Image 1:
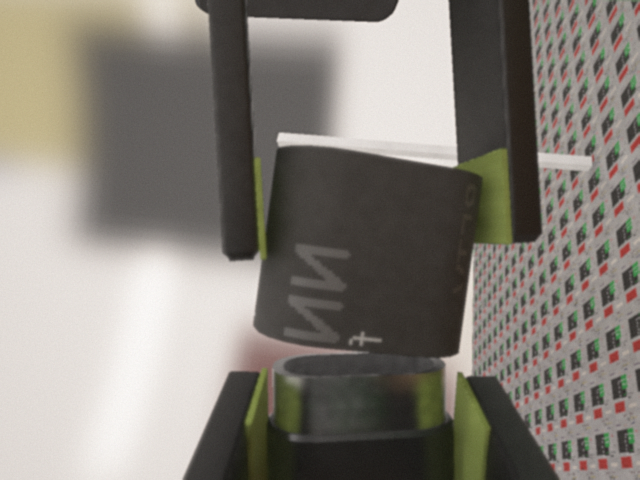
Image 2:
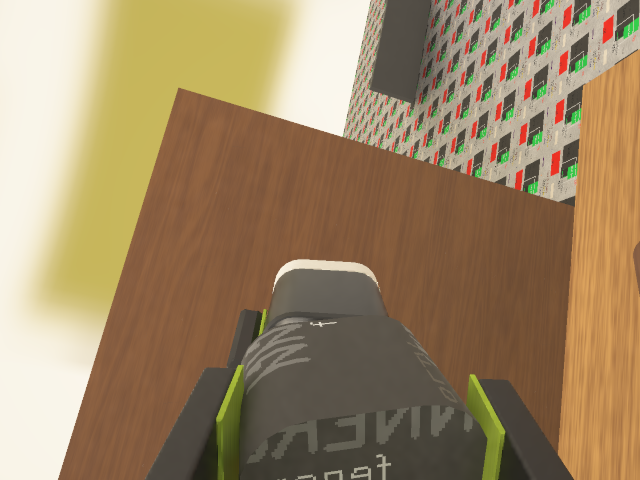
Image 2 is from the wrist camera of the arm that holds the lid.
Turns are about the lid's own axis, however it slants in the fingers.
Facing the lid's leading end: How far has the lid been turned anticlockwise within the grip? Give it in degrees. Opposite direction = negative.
-4

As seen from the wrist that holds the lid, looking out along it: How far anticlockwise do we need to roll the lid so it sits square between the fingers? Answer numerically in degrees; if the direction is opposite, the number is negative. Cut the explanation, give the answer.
-4
